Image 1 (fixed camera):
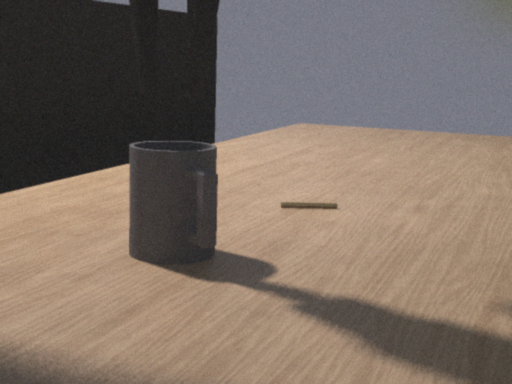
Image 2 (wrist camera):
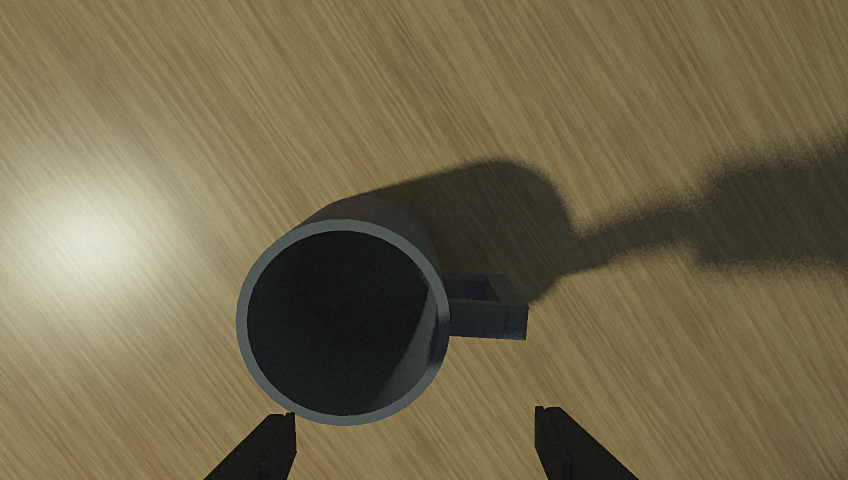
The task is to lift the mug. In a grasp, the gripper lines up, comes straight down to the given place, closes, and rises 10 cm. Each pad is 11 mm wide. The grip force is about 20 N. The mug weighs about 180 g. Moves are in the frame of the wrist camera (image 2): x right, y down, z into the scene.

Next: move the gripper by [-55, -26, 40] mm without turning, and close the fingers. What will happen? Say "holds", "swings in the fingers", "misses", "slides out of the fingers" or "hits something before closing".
holds

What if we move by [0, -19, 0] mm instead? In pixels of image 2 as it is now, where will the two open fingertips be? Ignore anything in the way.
[296, 357] and [534, 352]

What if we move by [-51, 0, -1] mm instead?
[94, 433] and [335, 427]

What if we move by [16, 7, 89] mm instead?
[383, 378] and [533, 375]

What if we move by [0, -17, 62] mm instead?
[333, 327] and [502, 324]

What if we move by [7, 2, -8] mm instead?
[316, 449] and [568, 443]

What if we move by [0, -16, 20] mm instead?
[311, 355] and [522, 350]
